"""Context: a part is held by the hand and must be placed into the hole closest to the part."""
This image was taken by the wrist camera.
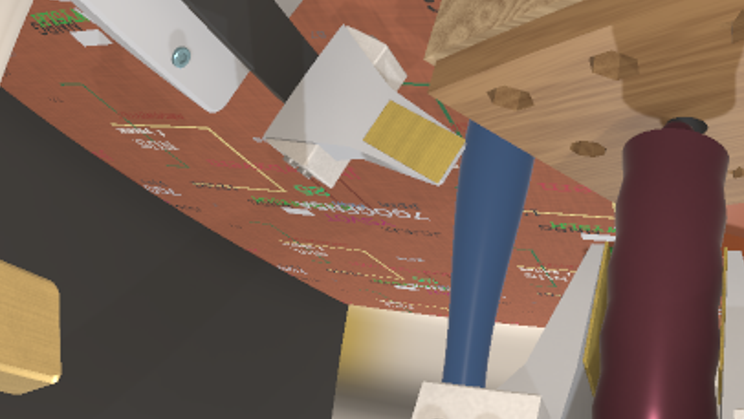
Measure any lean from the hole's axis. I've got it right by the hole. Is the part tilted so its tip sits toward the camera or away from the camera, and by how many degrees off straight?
Tip away from the camera, 6°

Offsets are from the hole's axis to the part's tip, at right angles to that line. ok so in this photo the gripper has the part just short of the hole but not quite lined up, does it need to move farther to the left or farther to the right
farther to the right

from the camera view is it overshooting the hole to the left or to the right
to the left

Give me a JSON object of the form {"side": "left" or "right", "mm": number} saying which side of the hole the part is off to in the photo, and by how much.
{"side": "left", "mm": 1.7}
